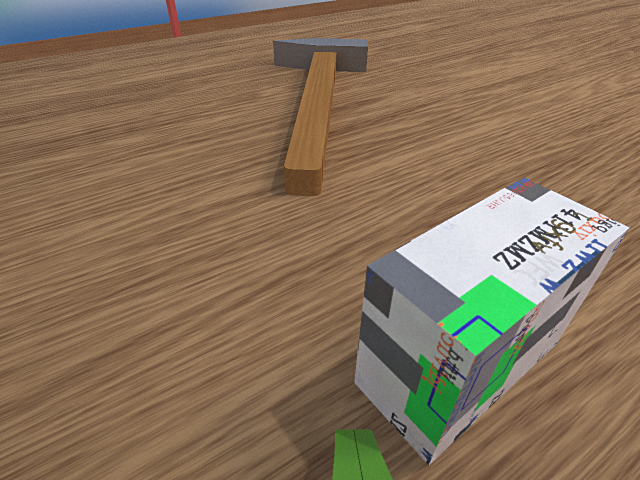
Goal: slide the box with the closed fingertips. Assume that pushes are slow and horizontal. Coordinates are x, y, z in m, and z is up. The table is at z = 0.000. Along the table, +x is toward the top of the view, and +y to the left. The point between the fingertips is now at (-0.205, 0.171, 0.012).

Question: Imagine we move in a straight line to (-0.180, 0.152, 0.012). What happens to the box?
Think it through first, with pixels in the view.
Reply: The push goes from (353, 436) to (403, 363).
In the view, it goes mostly up.
The center of mass is at (479, 312). Projected to the push's height, it's at (466, 344).
The push's line passes left of the center of mass.
Pushing up, left of the center of mass, turns it clockwise.
Answer: It slides, and turns clockwise by about 5° (seen from above).
